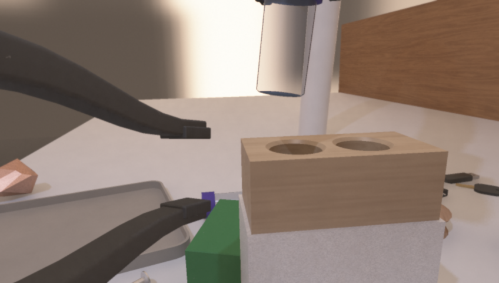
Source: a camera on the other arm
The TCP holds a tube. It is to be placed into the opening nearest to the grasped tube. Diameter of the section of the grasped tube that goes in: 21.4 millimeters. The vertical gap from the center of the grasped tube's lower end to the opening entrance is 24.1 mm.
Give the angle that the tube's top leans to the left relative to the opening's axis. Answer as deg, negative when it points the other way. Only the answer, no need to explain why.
-6
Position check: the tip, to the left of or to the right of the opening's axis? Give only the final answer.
Left
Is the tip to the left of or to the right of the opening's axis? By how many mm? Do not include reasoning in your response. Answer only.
7 mm left
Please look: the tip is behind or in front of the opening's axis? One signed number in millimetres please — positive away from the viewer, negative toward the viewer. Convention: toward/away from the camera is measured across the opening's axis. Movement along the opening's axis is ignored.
-1
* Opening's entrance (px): (295, 146)
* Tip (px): (279, 93)
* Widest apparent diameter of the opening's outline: 53 px
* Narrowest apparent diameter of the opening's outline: 13 px
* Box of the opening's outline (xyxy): [269, 140, 322, 153]
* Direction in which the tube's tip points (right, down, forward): [-0.09, 0.96, 0.26]
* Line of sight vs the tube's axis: 84 degrees
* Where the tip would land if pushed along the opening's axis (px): (279, 146)
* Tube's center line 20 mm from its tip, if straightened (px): (280, 46)
